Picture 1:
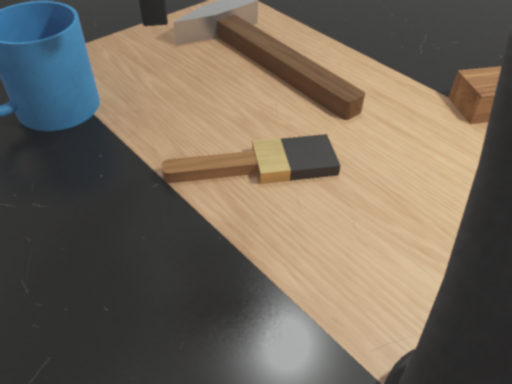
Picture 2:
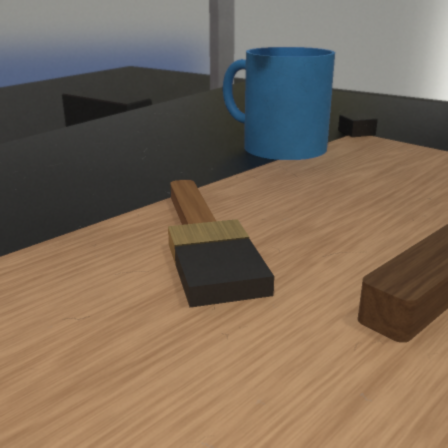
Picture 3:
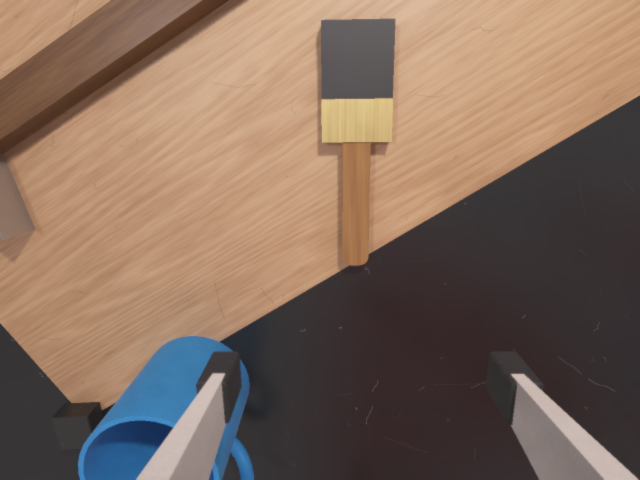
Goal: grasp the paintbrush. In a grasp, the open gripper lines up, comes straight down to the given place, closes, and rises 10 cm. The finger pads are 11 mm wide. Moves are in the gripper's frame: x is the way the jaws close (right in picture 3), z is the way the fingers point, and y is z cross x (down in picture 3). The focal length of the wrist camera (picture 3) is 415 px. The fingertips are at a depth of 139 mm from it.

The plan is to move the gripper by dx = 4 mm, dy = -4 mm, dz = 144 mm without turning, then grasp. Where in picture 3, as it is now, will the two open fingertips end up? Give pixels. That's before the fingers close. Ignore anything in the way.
(291, 243) and (415, 242)

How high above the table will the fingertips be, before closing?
18 mm

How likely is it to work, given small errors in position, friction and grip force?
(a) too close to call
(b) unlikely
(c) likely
b
